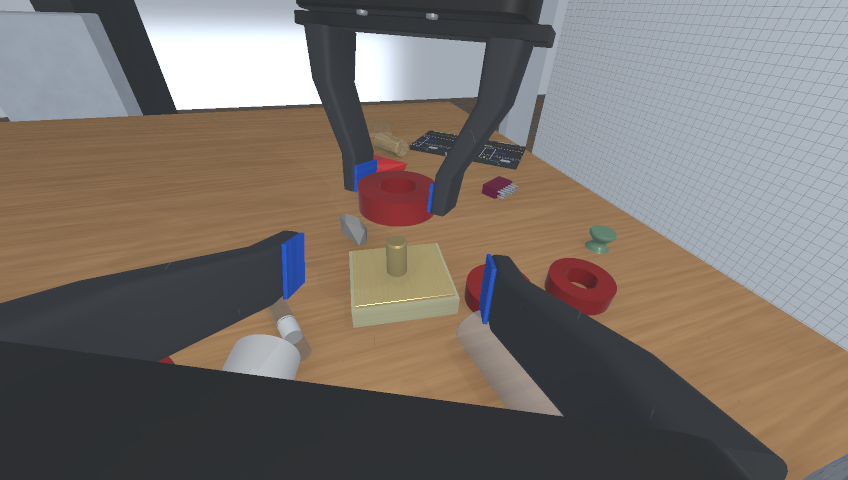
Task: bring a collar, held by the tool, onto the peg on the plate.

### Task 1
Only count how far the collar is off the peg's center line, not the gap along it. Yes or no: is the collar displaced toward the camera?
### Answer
Yes
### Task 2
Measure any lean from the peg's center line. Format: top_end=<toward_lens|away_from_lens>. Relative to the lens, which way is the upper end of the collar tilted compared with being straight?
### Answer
top_end=away_from_lens
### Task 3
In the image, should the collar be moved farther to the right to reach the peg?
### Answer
No
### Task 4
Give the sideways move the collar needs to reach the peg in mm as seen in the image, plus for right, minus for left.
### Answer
-1.0 mm
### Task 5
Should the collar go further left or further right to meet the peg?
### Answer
left
